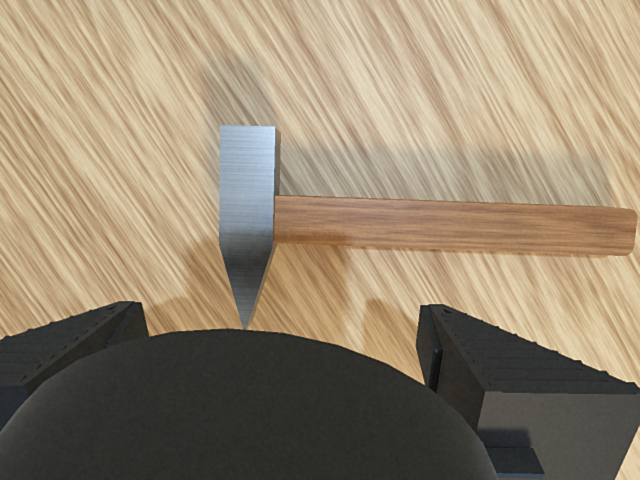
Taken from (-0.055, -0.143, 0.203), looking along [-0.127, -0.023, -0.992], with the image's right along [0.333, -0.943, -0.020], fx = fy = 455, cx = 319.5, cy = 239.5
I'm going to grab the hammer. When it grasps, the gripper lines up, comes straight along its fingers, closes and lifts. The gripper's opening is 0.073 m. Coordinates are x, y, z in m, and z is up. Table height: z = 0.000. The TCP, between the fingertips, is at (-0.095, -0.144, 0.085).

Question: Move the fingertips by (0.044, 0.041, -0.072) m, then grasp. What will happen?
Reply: It's held firmly, and lifts cleanly.

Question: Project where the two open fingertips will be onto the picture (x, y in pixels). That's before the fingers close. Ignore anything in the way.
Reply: (153, 140) and (329, 140)

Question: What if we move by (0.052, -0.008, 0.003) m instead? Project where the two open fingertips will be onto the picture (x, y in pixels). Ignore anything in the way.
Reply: (232, 146) and (526, 146)
